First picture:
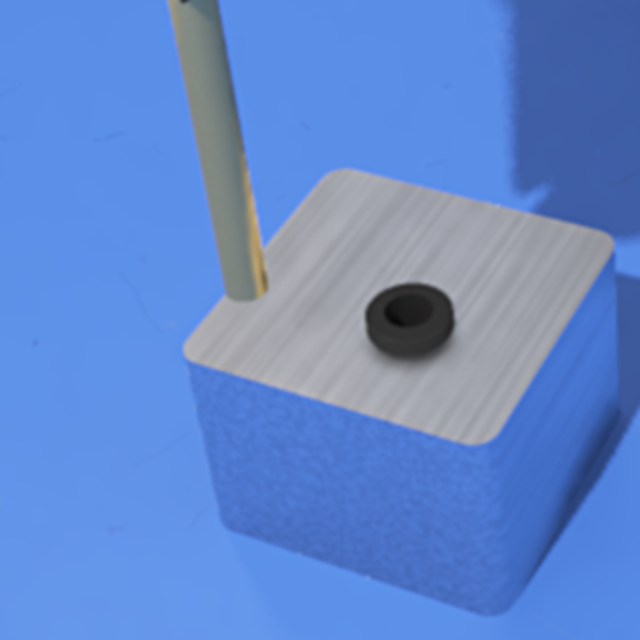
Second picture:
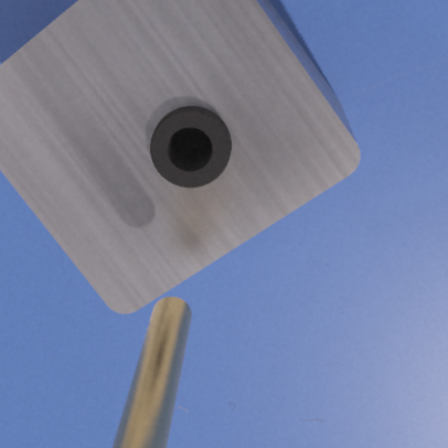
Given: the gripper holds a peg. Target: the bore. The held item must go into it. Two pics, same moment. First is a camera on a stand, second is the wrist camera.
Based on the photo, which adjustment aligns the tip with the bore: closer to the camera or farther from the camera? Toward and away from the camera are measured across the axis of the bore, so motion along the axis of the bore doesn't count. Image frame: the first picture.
farther
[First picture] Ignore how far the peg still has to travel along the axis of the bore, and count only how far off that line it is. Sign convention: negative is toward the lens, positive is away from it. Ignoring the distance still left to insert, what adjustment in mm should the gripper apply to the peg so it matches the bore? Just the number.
6.5
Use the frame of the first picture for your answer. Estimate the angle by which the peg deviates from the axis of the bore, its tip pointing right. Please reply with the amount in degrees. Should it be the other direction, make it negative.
0
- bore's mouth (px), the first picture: (408, 310)
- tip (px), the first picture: (246, 287)
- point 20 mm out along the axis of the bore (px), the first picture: (396, 212)
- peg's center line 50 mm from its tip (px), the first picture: (194, 7)
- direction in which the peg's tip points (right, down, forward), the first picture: [0.07, 0.79, 0.61]
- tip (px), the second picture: (172, 314)
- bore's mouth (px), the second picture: (189, 149)
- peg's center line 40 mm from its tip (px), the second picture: (140, 443)
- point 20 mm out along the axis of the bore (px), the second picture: (179, 180)
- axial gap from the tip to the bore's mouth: 15.6 mm
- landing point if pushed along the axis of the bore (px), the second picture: (180, 280)
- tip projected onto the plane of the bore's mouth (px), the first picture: (261, 363)
